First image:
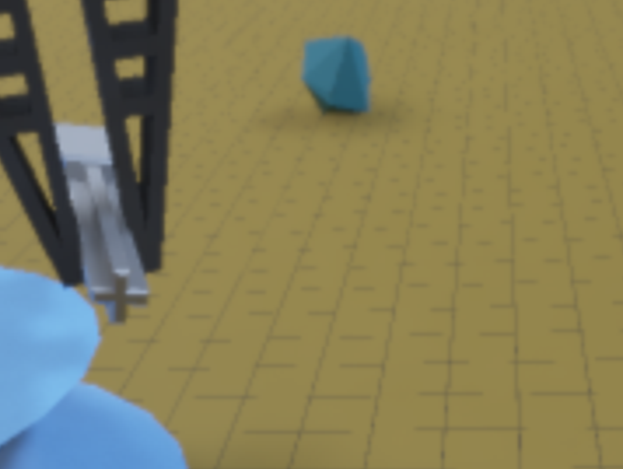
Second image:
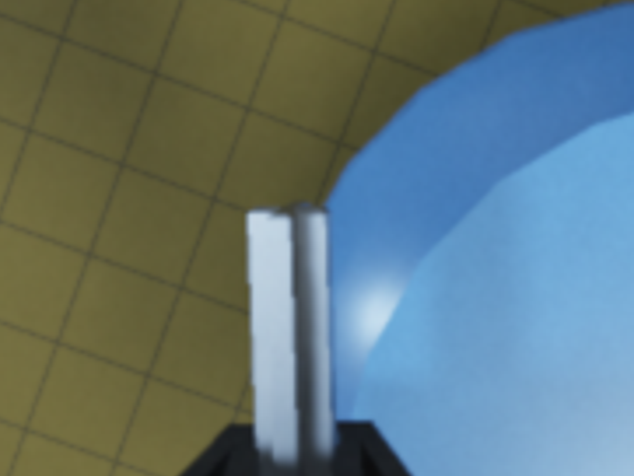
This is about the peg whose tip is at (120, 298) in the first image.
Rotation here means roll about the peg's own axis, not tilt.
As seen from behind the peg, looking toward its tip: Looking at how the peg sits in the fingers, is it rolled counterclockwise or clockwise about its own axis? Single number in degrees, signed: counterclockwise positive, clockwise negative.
15
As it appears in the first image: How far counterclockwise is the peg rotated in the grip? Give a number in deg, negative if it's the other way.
-15
